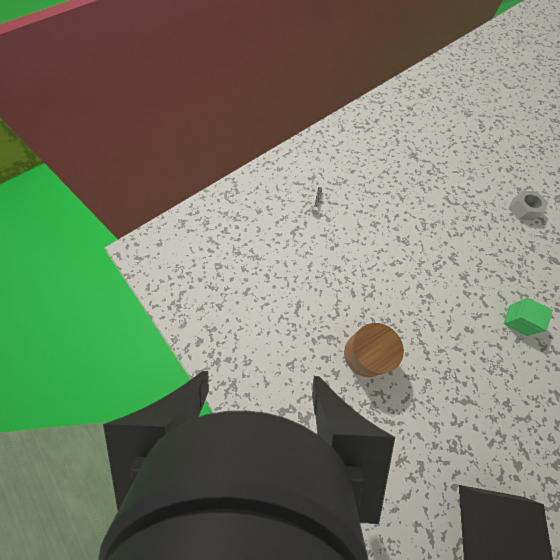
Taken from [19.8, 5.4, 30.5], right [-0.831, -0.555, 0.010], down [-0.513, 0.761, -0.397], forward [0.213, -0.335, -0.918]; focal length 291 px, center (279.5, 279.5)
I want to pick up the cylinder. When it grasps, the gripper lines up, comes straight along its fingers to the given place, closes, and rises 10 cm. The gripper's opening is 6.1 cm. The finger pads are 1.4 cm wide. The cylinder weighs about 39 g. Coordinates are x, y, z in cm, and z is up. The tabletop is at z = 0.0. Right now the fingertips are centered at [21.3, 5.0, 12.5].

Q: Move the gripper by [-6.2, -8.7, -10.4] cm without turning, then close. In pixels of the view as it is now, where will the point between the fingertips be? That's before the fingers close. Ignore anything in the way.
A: [370, 349]

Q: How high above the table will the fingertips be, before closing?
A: 2.0 cm

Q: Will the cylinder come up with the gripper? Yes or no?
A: Yes
